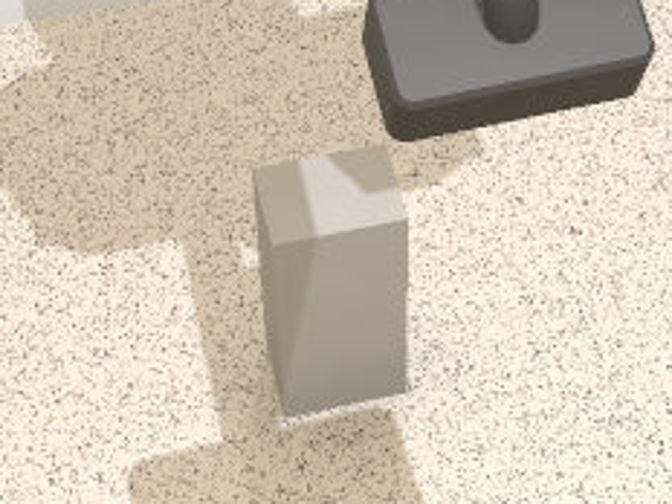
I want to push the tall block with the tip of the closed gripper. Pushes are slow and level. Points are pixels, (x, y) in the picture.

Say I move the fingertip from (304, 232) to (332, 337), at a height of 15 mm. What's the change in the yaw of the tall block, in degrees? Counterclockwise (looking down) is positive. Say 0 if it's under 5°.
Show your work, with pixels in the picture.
In the picture, it goes mostly down.
The center of mass is at (332, 285). Projected to the push's height, it's at (335, 347).
The push's line passes through the center of mass.
Pushing down, through the center of mass, slides it with almost no turn.
Answer: 0
